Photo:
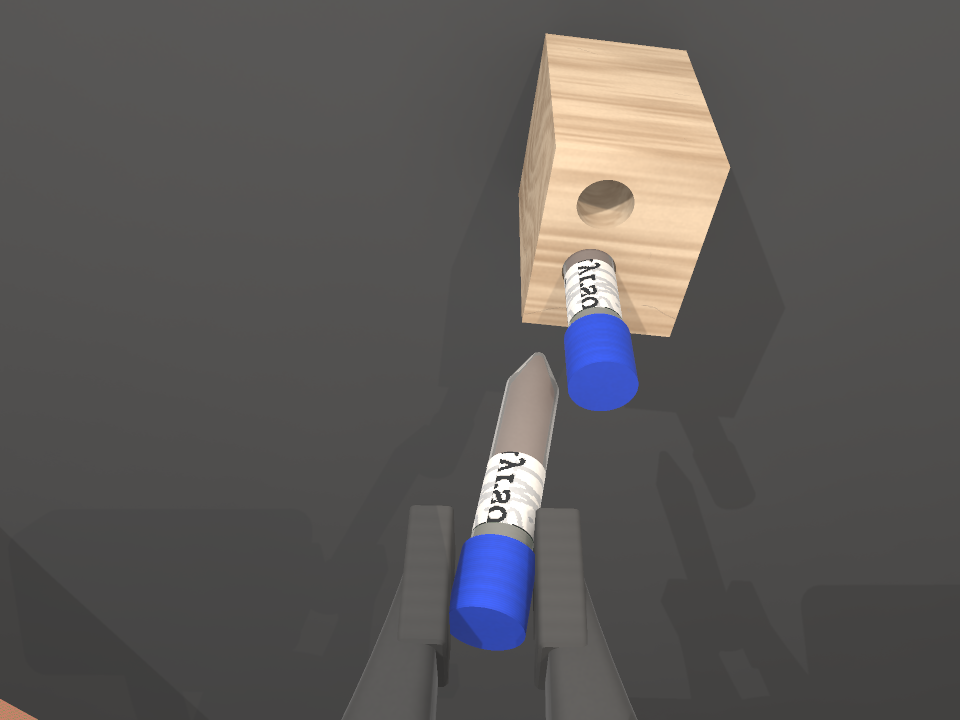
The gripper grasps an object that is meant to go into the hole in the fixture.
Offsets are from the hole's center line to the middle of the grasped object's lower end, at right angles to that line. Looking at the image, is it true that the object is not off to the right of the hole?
Yes
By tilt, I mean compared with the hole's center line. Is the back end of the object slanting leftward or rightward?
It slants leftward.
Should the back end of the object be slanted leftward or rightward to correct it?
It should be slanted rightward.
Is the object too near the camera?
No
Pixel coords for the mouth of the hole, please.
[605, 205]
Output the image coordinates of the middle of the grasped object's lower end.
[538, 356]
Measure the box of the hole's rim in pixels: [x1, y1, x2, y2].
[576, 179, 634, 229]
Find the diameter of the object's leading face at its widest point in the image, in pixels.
13 px
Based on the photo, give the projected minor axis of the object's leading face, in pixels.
9 px
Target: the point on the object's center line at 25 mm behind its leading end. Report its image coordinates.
[520, 449]
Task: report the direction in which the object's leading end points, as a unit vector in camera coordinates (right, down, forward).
[0.18, -0.68, 0.71]
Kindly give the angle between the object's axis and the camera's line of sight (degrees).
44°
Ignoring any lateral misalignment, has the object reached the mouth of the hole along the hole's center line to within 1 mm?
no
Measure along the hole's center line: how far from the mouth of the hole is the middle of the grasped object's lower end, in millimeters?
15 mm
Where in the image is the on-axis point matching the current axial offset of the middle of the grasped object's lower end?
[612, 251]
